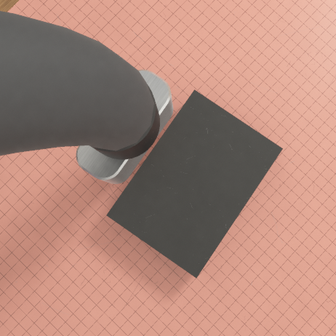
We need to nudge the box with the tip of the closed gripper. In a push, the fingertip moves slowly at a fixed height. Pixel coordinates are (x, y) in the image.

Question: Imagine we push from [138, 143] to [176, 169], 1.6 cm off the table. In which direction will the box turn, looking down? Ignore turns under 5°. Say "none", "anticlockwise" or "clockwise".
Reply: none
